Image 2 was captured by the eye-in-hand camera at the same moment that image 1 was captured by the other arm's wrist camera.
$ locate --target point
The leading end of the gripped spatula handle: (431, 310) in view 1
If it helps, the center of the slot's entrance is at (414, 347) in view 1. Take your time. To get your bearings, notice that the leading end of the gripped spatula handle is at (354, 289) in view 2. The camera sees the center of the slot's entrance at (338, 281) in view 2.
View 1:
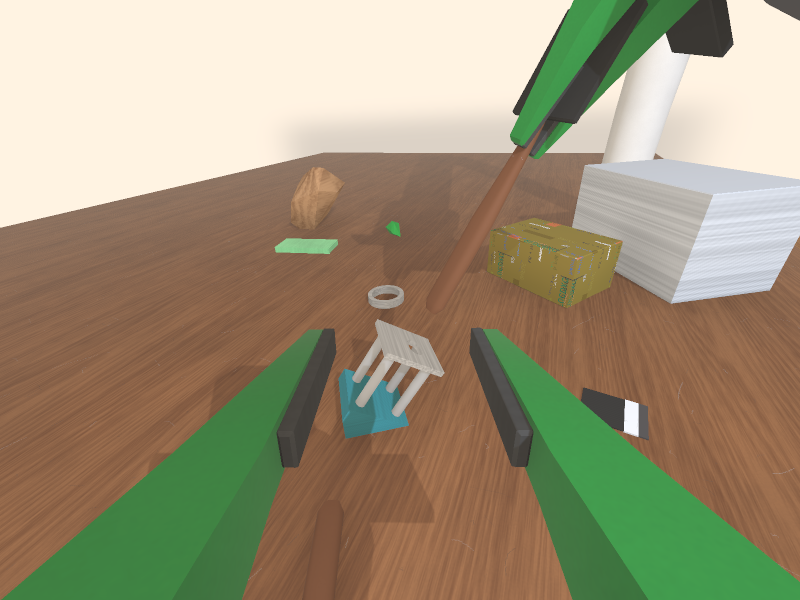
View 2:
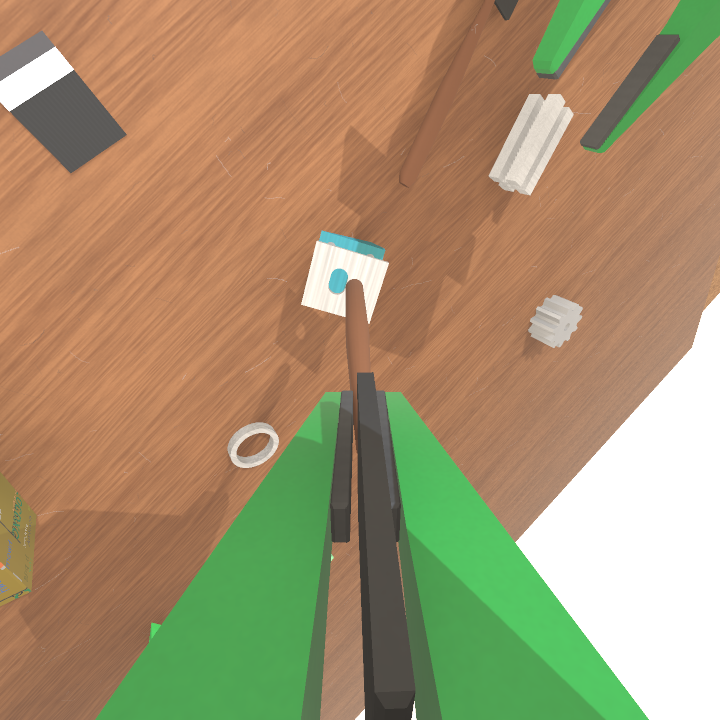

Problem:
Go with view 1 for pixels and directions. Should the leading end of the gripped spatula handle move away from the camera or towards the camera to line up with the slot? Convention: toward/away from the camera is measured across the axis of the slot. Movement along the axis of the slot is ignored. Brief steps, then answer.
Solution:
View 1: leading end at (431, 310), slot at (414, 347)
View 2: leading end at (354, 289), slot at (338, 281)
Let g be the gap along the axis, d the offset away from view 1's camera, and s the offset to the right in view 1
s ≈ -3.3 mm
In view 1 it looks 17.8 mm out along the axis: 0.91 g + 0.4 d = 17.8
In view 2 it looks 1.7 mm out along the axis: 0.21 g + 0.78 d - 0.58 s = 1.7
Solving: g = 22.3 mm, d = -6.3 mm
Final answer: away
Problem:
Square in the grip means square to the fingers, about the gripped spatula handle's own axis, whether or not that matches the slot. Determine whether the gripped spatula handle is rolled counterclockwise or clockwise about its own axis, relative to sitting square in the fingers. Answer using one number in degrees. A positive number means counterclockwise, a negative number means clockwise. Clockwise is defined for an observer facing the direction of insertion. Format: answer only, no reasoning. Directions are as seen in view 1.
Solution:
0
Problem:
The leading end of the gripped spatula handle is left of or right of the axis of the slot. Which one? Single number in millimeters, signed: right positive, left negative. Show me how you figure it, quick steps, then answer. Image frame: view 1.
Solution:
Leading end at (431, 310), slot at (414, 347)
Gap along the axis ≈ 22.3 mm
Pushed straight in, it lands at (406, 347)
Its miss has a component of 6.8 px left
Scale that way ≈ 2.07 px/mm
Offset = 6.8 / 2.07 = 3.3 mm
Final answer: -3.3
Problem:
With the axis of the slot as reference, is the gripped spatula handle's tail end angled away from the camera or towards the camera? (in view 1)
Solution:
away
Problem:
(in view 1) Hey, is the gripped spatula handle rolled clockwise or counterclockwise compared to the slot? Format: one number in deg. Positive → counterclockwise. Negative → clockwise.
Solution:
+17
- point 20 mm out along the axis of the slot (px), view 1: (436, 315)
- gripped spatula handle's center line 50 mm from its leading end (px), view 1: (488, 210)
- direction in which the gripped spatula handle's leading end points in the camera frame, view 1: [-0.45, 0.85, 0.28]
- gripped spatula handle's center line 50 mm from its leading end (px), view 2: (358, 347)
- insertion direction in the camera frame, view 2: [-0.01, -0.40, 0.91]
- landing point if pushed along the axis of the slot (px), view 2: (354, 277)
